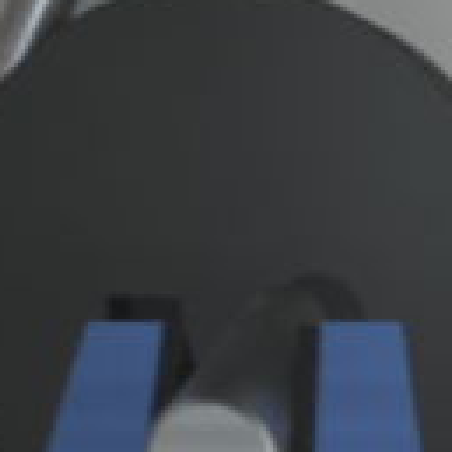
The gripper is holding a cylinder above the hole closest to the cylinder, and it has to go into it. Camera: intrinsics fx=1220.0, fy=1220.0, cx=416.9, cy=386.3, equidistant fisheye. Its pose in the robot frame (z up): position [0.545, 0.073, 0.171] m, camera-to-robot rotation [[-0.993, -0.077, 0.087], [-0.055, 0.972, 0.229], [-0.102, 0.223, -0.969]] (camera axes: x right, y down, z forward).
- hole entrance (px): [316, 323]
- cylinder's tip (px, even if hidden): [285, 327]
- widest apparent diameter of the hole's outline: 100 px
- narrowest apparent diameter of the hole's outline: 96 px
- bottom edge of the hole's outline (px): [317, 372]
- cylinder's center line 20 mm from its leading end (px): [258, 374]
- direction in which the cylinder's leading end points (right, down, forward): [0.00, -0.23, 0.97]
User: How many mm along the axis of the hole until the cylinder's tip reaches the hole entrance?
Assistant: Unclear when looking along the axis: roughly 0 to 10 mm. A look from the side would settle it.
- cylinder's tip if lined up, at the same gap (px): [310, 329]
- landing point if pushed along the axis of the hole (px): [292, 321]
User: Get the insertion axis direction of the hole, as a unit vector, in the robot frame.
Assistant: [0.00, 0.00, -1.00]
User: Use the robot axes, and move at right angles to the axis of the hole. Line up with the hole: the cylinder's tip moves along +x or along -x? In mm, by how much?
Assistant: -x, 2 mm
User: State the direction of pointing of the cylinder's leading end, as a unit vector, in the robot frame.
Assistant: [0.10, 0.00, -0.99]
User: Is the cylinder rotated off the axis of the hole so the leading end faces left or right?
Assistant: left
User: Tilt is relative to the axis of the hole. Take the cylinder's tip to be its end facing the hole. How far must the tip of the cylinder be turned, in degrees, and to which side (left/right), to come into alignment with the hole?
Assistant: 6 degrees, right
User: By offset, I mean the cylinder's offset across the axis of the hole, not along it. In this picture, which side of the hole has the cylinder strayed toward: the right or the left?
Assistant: It has strayed toward the left.
